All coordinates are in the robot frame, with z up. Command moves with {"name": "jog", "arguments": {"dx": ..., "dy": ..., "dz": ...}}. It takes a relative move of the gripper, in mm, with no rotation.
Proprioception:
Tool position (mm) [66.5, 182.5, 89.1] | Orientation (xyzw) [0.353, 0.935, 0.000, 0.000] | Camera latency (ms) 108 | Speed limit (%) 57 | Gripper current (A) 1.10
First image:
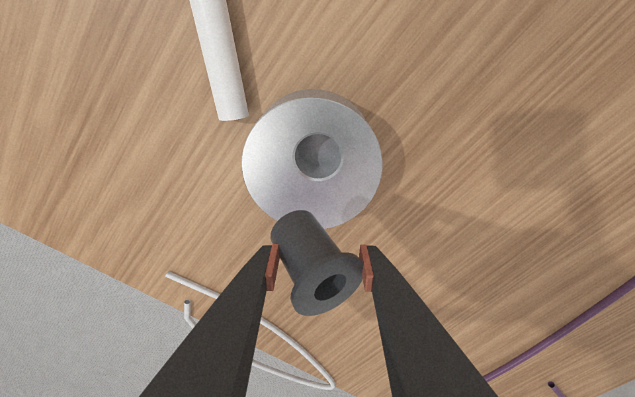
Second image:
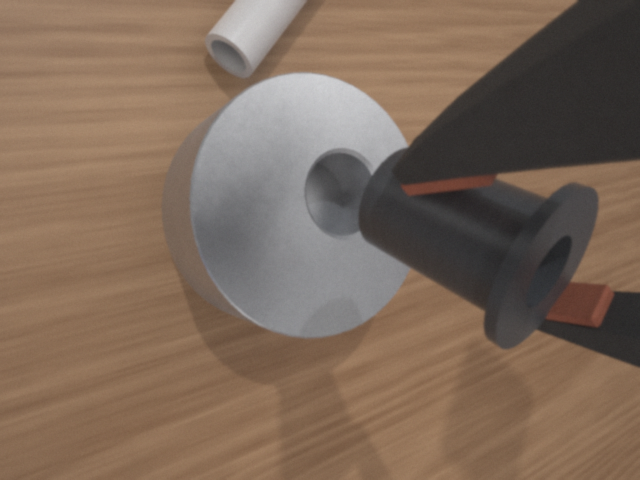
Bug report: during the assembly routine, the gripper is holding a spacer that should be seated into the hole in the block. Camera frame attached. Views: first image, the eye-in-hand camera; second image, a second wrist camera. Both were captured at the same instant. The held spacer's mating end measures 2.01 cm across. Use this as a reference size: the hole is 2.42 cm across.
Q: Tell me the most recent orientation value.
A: [0.353, 0.935, 0.000, 0.000]

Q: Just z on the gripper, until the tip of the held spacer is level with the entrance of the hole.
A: {"name": "jog", "arguments": {"dx": 0.0, "dy": 0.0, "dz": -44.4}}
